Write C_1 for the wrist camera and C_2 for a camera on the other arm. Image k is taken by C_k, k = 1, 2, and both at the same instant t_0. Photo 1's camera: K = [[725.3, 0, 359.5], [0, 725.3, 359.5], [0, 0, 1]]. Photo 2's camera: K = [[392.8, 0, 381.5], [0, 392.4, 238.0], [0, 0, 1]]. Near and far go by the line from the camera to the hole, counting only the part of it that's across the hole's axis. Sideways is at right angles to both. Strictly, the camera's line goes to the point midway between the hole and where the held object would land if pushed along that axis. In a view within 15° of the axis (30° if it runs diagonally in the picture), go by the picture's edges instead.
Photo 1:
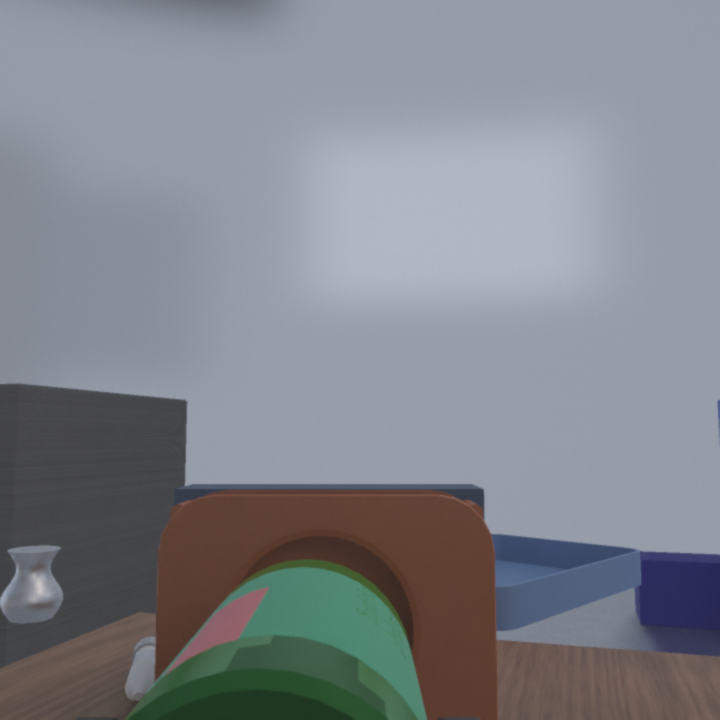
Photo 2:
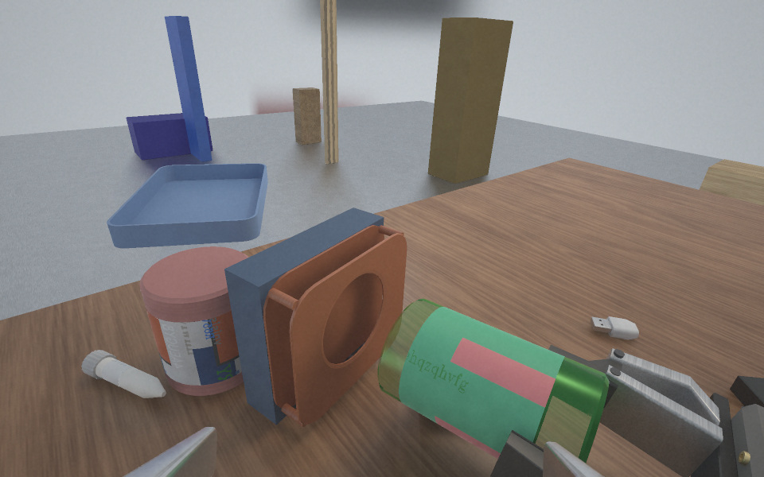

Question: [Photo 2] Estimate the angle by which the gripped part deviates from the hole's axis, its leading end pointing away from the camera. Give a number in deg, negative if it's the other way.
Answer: 0.0
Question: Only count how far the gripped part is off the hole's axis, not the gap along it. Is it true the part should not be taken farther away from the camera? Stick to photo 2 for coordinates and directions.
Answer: No
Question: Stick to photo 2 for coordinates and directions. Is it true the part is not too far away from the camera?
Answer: Yes
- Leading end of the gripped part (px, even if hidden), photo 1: (306, 664)
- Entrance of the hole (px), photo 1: (319, 632)
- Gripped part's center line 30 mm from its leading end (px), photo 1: (296, 709)
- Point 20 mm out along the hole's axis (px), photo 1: (315, 652)
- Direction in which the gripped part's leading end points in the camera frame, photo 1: [0.00, 0.11, 0.99]
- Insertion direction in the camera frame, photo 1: [0.00, 0.11, 0.99]
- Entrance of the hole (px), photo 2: (357, 319)
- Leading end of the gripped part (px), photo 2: (403, 343)
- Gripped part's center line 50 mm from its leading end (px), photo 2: (495, 388)
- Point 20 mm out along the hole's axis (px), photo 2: (385, 333)
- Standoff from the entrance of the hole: 32.5 mm
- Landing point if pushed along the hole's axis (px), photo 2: (355, 319)
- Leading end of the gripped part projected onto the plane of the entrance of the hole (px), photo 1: (314, 630)
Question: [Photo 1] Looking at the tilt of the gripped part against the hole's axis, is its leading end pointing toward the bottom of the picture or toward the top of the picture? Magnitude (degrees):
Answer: 0.0°
